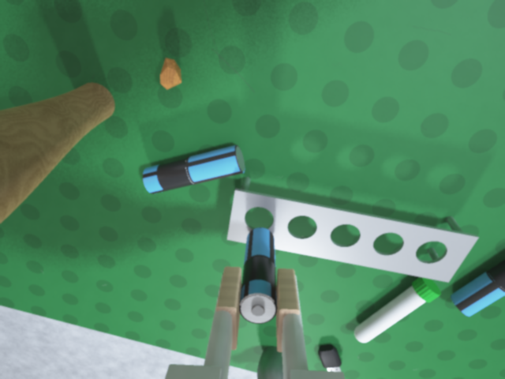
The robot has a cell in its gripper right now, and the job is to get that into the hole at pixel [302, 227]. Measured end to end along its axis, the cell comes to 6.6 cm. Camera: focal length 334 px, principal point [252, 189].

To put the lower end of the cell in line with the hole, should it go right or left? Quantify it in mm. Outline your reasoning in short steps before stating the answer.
Tip at [260, 239], hole at [302, 227]
Gap along the axis ≈ 3.1 mm
Pushed straight in, it lands at [260, 236]
Its miss has a component of 40.9 px left
Scale that way ≈ 1.54 px/mm
Offset = 40.9 / 1.54 = 26.6 mm
So: 26.6 mm right
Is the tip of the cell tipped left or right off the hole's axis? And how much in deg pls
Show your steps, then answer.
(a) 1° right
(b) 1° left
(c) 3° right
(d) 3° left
Tip at [260, 239]
50 mm back along its center line: [258, 289]
If it were straight, that would be at [253, 300]
The difference has a component of 5.3 px right
At about 1.91 px/mm, that's 5.3 / 1.91 = 2.8 mm
Its rear end leans asin(2.8 / 50) = 3° that way, so its tip points left
So: d
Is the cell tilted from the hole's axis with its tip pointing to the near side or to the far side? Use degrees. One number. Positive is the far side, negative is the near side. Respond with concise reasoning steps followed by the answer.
If it were straight, the cell would be seen about 39° from end-on
It's seen about 30° from end-on
Its rear end leans 39 - 30 = 9° to the near side, so its tip points to the far side
So: +9
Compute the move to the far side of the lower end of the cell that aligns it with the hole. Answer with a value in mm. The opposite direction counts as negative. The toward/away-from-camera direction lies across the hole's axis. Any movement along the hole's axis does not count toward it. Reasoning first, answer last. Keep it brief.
Tip at [260, 239], hole at [302, 227]
Gap along the axis ≈ 3.1 mm
Pushed straight in, it lands at [260, 236]
Its miss has a component of 10.8 px to the far side
Scale that way ≈ 1.22 px/mm
Offset = 10.8 / 1.22 = 8.9 mm
So: -8.9
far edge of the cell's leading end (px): [260, 251]
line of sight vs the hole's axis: 37°
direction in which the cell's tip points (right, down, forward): [0.04, -0.37, 0.93]
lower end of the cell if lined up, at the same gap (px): [302, 230]
